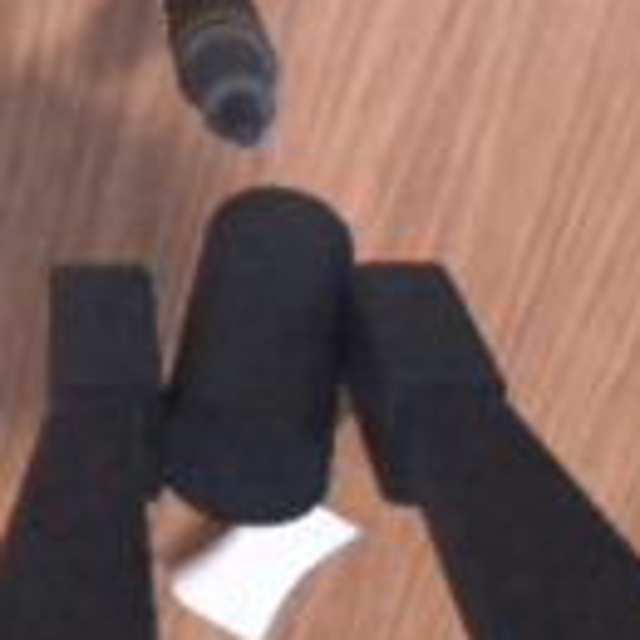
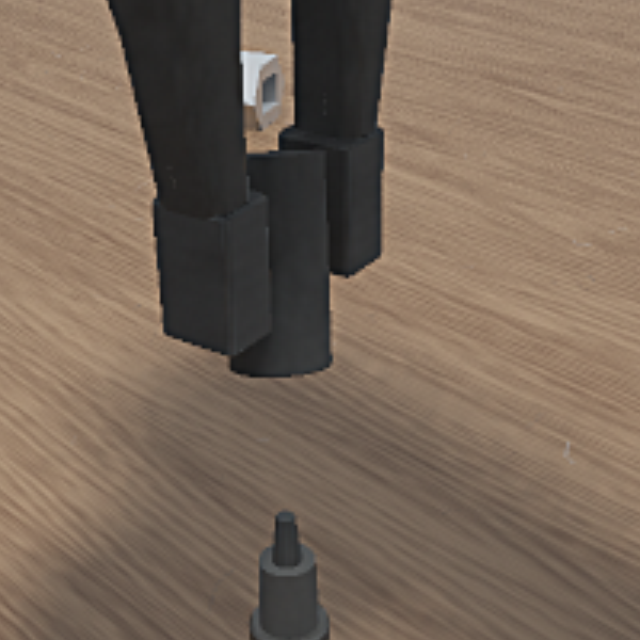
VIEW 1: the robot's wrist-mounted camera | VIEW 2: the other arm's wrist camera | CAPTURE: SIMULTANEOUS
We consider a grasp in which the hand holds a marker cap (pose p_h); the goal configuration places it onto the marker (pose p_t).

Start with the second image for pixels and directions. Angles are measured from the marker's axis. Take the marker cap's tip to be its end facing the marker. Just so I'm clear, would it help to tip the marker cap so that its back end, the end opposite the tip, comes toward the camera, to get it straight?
Yes
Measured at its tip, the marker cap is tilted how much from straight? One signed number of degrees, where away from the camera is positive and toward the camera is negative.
-17.8°
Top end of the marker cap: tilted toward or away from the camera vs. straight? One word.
away
